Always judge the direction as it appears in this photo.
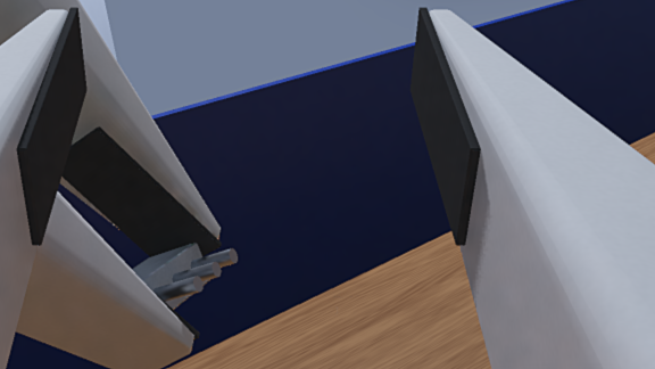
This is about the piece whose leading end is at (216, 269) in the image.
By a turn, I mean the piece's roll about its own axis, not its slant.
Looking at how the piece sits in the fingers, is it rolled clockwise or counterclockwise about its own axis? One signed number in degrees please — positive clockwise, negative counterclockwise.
26
